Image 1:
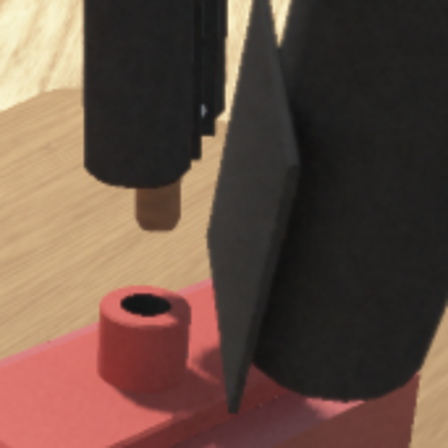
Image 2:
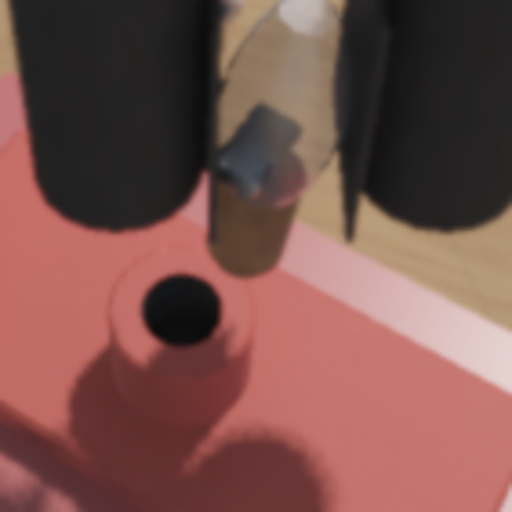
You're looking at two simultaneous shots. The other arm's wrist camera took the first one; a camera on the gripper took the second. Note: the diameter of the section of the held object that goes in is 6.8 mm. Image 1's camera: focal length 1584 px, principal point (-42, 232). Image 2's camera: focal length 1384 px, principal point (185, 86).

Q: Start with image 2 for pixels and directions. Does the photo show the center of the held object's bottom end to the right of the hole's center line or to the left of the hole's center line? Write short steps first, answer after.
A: Bottom at (242, 253), hole at (181, 309)
Gap along the axis ≈ 10.6 mm
Pushed straight in, it lands at (238, 309)
Its miss has a component of 56.6 px to the right
Scale that way ≈ 10.88 px/mm
Offset = 56.6 / 10.88 = 5.2 mm
Answer: right

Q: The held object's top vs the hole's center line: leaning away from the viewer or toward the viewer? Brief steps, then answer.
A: Bottom at (242, 253)
30 mm back along its center line: (307, 18)
If it were straight, that would be at (256, 39)
The difference has a component of 25.1 px away from the viewer
At about 11.32 px/mm, that's 25.1 / 11.32 = 2.2 mm
Its top leans asin(2.2 / 30) = 4° that way, so its bottom points toward the viewer
Answer: away

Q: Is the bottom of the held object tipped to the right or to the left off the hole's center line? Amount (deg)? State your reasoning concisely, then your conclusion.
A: Bottom at (242, 253)
30 mm back along its center line: (307, 18)
If it were straight, that would be at (256, 39)
The difference has a component of 50.7 px to the right
At about 14.57 px/mm, that's 50.7 / 14.57 = 3.5 mm
Its top leans asin(3.5 / 30) = 7° that way, so its bottom points to the left
Answer: left, 7°
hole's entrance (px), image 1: (145, 304)
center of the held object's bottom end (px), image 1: (157, 227)
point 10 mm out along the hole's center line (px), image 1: (149, 244)
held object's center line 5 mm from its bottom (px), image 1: (158, 195)
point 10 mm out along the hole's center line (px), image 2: (181, 256)
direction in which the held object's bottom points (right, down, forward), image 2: [-0.12, 0.64, 0.76]
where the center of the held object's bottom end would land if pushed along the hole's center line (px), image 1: (153, 290)
